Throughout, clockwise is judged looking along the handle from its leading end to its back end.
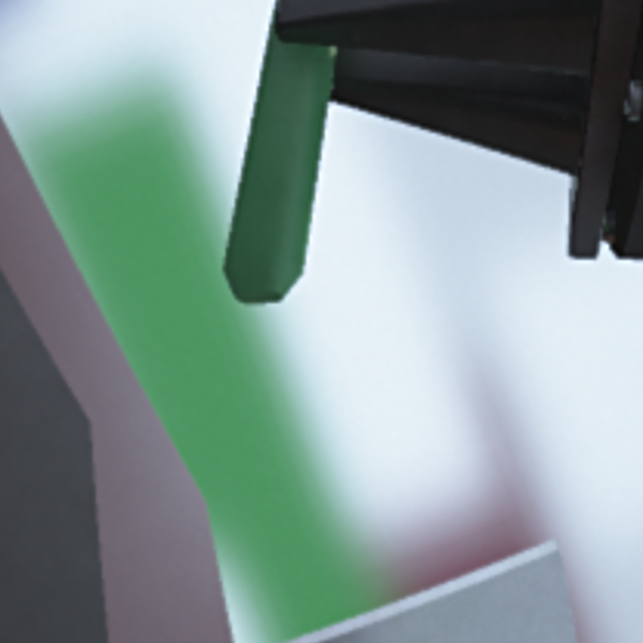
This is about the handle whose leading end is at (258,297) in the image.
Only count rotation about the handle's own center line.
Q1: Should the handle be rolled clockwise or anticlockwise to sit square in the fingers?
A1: Clockwise
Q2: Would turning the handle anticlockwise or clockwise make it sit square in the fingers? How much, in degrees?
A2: Clockwise, 18.7°
